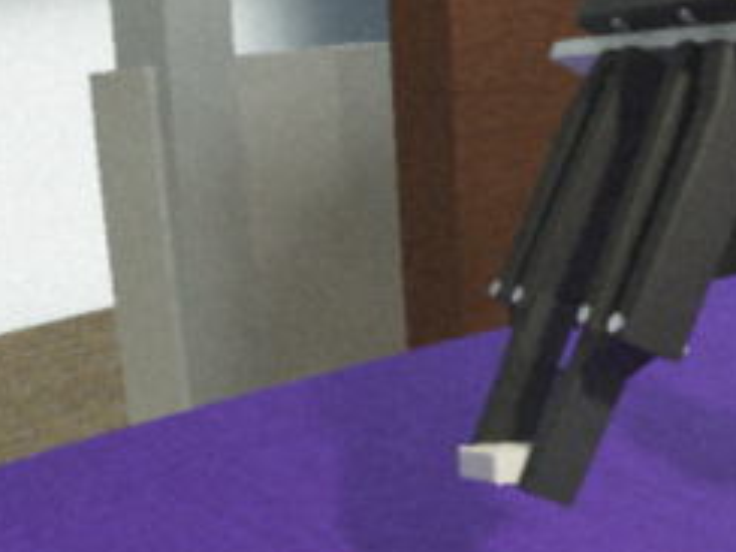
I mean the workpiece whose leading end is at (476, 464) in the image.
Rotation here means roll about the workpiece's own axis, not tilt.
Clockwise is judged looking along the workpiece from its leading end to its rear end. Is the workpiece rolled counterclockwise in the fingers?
Yes
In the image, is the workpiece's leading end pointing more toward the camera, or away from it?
Toward
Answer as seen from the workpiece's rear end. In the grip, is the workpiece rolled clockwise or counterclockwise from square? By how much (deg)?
11 deg clockwise
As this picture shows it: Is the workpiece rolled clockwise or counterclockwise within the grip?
Counterclockwise
